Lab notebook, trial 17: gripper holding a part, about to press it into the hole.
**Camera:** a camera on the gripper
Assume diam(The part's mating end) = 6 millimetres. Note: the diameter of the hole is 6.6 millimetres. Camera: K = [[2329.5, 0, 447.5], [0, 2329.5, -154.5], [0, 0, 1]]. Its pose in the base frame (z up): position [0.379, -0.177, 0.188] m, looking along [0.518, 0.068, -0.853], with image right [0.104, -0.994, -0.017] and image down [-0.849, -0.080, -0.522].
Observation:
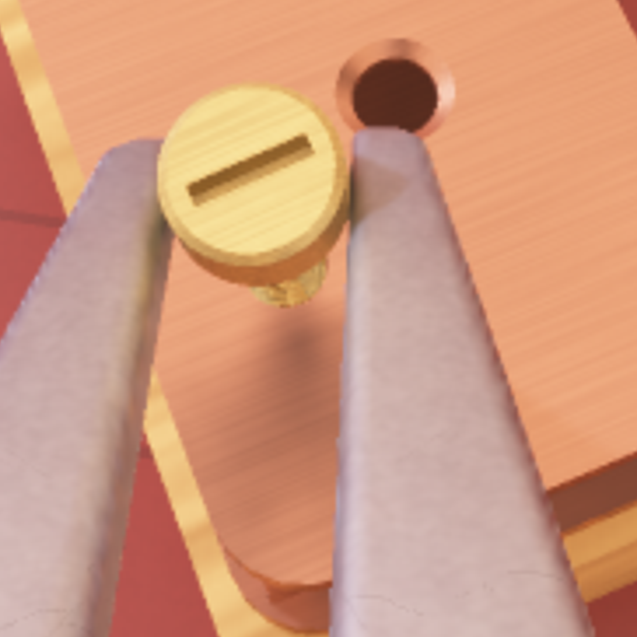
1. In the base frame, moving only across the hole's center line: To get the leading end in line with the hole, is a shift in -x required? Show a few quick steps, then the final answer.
Move right ≈ 9.5 mm, along [0.25, -0.97, 0.00]
Move away from the camera ≈ 15.4 mm, along [0.97, 0.25, 0.00]
x: 9.5 × 0.25 + 15.4 × 0.97 = 17.3 mm
Final answer: No
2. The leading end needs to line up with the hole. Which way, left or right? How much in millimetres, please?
Right, 9.5 mm
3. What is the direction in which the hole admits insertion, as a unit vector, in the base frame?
[0.00, 0.00, -1.00]
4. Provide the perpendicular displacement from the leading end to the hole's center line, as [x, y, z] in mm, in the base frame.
[17.3, -5.3, 0.0]
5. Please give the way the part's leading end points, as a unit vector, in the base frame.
[0.13, 0.01, -0.99]
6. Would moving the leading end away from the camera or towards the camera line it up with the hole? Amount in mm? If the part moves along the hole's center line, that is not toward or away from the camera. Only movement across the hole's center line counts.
Away, 15.4 mm
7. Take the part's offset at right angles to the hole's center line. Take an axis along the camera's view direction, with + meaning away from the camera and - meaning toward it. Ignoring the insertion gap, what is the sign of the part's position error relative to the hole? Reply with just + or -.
-
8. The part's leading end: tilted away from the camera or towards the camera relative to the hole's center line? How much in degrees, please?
Away, 8°
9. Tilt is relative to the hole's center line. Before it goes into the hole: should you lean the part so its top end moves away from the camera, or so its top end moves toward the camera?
away
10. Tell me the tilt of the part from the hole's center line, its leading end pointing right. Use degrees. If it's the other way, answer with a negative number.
2
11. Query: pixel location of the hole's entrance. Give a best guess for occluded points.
(394, 91)
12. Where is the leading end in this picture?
(286, 267)
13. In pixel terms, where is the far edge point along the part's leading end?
(280, 226)
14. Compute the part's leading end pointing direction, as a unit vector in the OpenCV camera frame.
[0.02, 0.40, 0.91]
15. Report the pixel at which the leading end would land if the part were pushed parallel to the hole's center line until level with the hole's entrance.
(293, 302)
